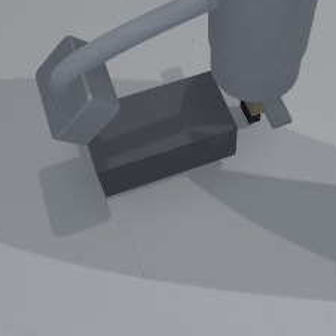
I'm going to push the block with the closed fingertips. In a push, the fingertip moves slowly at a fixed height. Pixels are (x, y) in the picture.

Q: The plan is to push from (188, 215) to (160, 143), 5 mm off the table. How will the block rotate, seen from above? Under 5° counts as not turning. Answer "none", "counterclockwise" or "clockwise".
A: none
